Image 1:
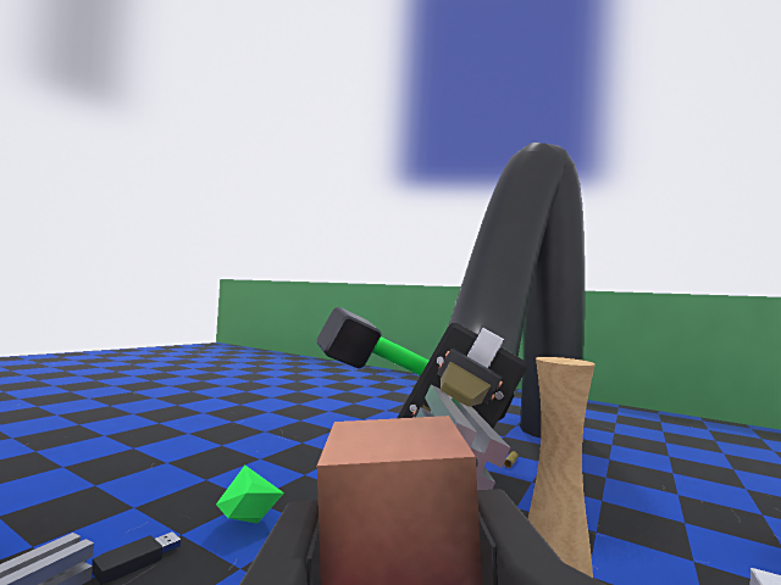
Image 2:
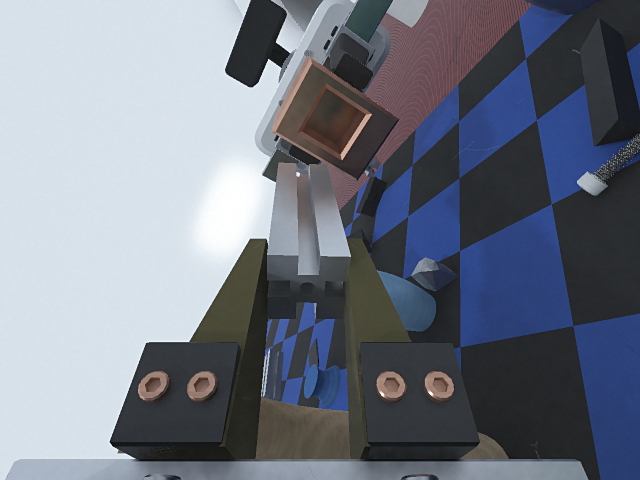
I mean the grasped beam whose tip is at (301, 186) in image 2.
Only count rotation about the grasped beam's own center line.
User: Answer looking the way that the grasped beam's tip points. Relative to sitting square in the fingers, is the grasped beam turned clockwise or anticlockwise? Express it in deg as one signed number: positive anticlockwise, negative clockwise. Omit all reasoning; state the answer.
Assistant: -4.0
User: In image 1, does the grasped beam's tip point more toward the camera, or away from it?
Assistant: toward
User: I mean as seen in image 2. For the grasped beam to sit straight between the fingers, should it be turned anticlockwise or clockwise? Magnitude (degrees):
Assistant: anticlockwise, 4.0°
